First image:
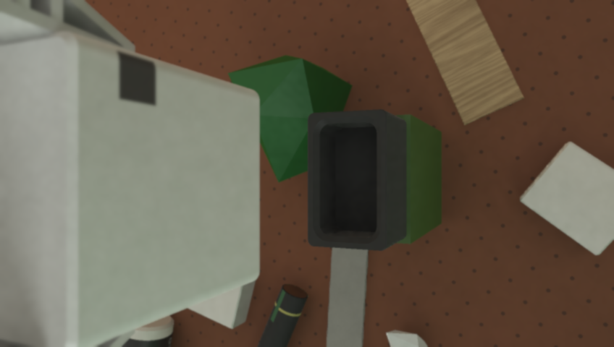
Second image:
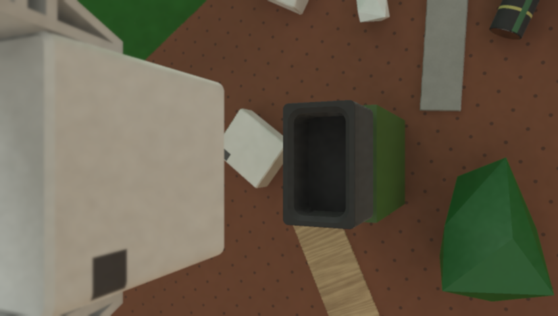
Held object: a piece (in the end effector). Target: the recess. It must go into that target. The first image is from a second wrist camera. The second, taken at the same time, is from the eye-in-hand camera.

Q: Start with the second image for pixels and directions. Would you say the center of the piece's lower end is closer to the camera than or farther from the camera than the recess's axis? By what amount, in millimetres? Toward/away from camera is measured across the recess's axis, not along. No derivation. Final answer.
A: 2 mm farther

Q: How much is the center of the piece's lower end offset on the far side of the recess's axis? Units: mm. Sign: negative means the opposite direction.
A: 2

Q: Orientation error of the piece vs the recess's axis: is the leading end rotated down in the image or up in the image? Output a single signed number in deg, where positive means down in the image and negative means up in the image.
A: 0
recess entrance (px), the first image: (345, 179)
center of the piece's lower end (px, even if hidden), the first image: (222, 185)
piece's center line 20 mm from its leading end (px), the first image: (156, 187)
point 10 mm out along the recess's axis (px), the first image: (336, 180)
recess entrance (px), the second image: (317, 164)
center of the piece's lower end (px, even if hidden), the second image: (191, 168)
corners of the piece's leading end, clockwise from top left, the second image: (162, 91), (222, 86), (222, 251), (162, 245)
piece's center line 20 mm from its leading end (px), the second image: (129, 170)
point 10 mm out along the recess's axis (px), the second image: (309, 164)
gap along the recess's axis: 84 mm
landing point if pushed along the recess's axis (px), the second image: (313, 164)
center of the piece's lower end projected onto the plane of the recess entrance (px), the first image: (350, 180)
